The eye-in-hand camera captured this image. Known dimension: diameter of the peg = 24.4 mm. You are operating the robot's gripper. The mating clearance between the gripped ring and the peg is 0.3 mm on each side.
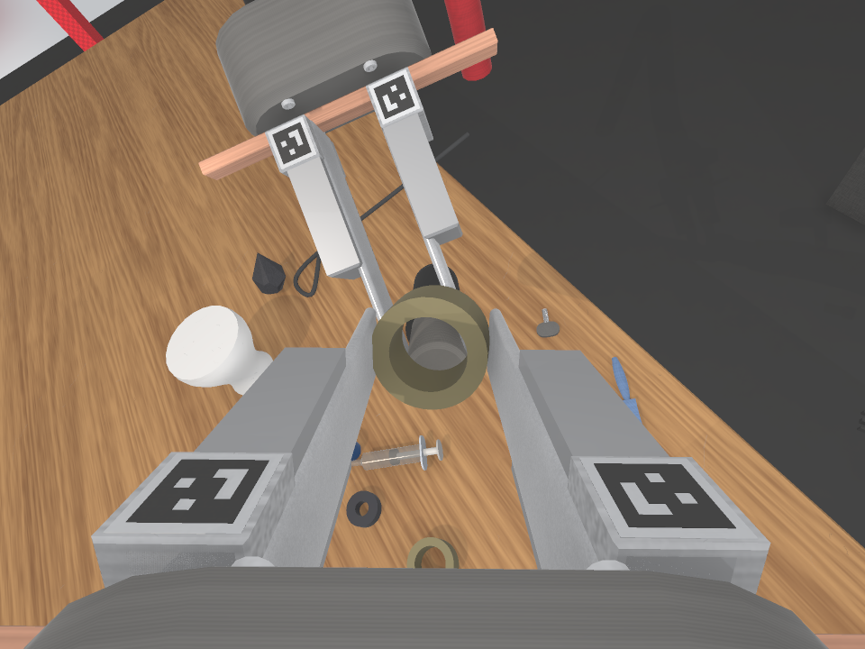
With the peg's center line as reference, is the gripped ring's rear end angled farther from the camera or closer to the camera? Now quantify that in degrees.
1 deg closer
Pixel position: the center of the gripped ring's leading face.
(436, 337)
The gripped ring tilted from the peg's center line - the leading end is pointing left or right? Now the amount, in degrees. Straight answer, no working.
9 deg right
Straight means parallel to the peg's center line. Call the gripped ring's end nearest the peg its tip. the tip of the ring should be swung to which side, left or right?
left
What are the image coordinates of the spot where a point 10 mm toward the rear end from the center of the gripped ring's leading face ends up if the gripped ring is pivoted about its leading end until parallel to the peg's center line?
(436, 346)
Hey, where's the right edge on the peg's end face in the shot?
(465, 374)
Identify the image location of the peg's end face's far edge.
(438, 399)
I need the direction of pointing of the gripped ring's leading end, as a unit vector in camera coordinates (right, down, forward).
[0.16, -0.28, 0.95]
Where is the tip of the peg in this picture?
(437, 374)
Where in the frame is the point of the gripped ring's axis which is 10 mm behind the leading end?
(432, 346)
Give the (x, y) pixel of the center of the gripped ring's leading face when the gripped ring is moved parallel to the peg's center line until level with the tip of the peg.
(436, 334)
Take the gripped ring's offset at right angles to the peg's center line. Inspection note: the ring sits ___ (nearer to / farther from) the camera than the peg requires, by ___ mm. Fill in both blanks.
Nearer to, 15.6 mm
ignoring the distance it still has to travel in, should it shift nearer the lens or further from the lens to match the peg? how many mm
further from the lens, 15.6 mm
